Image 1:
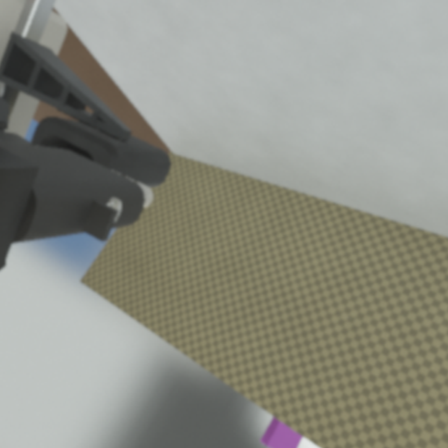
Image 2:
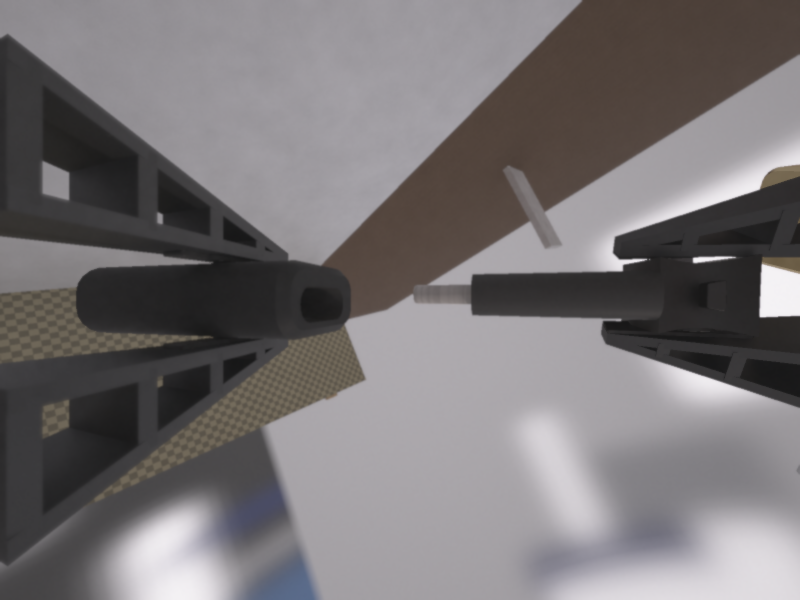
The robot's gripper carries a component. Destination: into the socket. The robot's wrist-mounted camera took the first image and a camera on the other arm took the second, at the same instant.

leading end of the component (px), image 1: (125, 187)
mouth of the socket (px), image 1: (66, 154)
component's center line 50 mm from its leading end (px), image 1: (6, 186)
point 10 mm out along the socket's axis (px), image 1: (50, 153)
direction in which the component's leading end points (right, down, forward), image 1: [0.37, 0.02, 0.93]
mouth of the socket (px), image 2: (324, 304)
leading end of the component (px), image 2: (421, 293)
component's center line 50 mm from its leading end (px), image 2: (595, 294)
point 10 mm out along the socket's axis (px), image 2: (361, 304)
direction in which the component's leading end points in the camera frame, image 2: [-0.94, -0.01, 0.34]
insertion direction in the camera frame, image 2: [-0.97, 0.00, 0.26]
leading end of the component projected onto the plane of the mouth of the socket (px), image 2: (368, 294)
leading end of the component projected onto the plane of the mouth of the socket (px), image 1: (148, 185)
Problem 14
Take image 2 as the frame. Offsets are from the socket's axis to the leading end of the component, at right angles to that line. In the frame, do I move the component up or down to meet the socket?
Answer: down
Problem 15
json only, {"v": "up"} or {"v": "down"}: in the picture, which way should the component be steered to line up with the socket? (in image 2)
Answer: {"v": "down"}
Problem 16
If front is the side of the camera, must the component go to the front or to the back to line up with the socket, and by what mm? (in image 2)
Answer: To the front, 31.0 mm.
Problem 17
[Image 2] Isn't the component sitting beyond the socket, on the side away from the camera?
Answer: Yes
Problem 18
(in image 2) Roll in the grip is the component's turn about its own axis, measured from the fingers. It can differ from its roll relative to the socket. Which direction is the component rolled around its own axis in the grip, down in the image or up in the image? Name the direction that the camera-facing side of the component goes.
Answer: up
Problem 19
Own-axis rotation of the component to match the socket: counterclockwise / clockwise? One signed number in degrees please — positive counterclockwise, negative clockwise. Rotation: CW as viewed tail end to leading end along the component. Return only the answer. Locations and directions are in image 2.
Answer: -2
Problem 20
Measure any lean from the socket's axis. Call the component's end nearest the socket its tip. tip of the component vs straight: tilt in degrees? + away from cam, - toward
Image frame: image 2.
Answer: +5°
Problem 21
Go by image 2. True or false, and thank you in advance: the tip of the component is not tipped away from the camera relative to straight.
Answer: False
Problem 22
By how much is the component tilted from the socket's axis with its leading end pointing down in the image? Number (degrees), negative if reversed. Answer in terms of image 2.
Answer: 0
